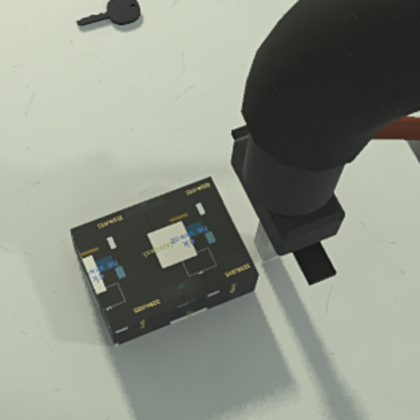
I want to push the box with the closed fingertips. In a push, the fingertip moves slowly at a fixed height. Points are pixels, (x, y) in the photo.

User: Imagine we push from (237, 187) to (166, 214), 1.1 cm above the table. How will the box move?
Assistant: It slides, and turns counterclockwise by about 20° (seen from above).
